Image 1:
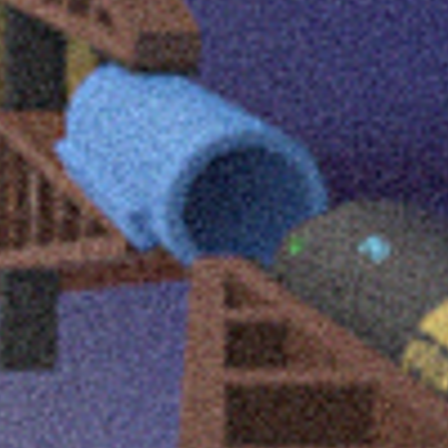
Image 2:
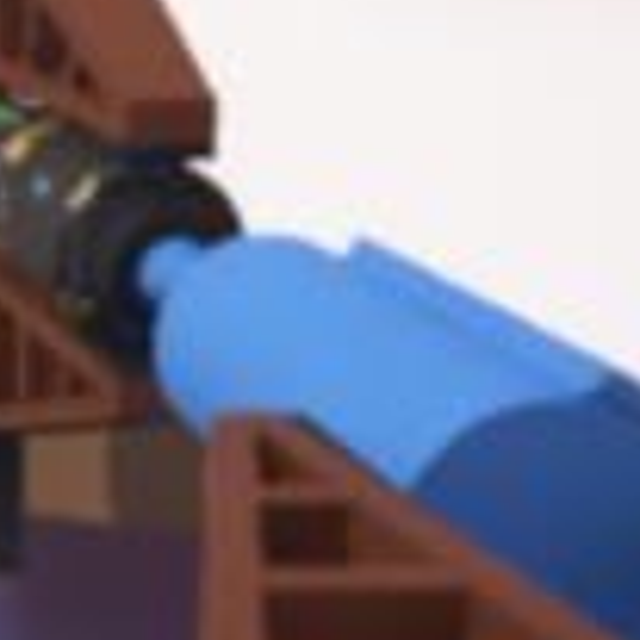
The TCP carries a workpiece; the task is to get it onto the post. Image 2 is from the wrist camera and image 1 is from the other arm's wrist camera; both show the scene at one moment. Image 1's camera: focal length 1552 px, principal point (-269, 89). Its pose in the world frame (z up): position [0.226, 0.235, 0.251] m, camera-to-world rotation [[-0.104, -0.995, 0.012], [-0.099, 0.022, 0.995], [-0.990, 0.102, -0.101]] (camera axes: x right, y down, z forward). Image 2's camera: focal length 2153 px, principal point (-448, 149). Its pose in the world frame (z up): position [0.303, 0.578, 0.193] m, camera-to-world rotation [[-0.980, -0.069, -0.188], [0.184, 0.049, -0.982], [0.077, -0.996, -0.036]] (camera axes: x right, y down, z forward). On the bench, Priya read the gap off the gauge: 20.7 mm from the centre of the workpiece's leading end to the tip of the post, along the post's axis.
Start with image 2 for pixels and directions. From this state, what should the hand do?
It's lined up and straight, so push it straight on.
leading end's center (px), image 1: (246, 208)
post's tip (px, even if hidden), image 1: (312, 257)
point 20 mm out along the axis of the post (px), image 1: (248, 210)
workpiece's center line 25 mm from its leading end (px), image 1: (184, 163)
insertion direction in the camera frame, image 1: [0.00, 0.17, -0.99]
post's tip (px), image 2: (194, 289)
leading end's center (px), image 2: (265, 341)
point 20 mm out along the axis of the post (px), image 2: (263, 339)
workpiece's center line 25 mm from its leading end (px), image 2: (375, 422)
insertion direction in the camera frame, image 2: [0.00, -0.15, 0.99]
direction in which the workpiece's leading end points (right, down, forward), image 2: [0.00, -0.15, 0.99]
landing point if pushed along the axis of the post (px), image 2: (194, 289)
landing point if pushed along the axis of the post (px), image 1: (312, 257)
